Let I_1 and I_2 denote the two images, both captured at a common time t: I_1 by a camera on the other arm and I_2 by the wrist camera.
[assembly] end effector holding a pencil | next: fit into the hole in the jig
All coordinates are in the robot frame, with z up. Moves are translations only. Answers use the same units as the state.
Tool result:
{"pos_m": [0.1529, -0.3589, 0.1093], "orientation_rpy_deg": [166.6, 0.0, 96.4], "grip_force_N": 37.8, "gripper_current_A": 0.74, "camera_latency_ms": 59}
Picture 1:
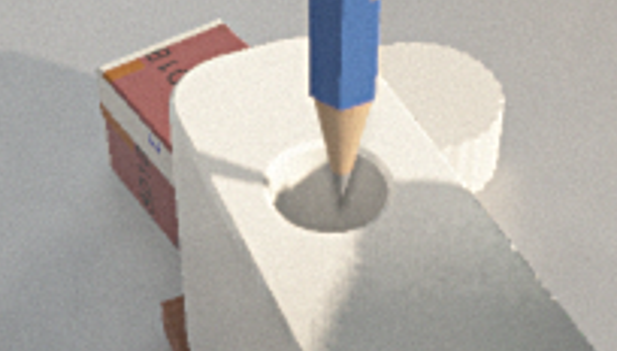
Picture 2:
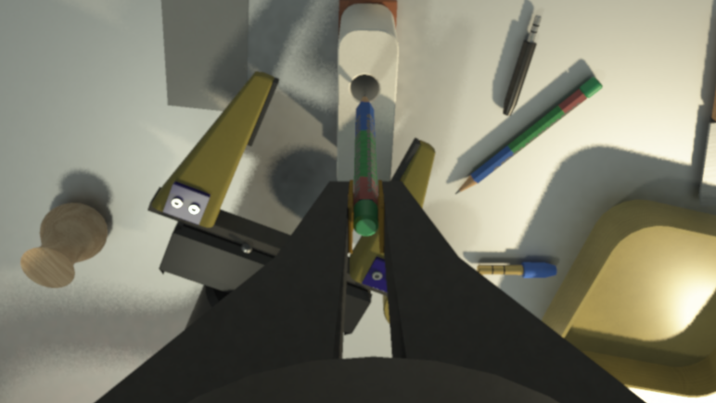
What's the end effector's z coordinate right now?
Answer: 0.1093
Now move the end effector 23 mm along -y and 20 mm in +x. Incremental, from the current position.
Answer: [0.0200, -0.0230, 0.0000]
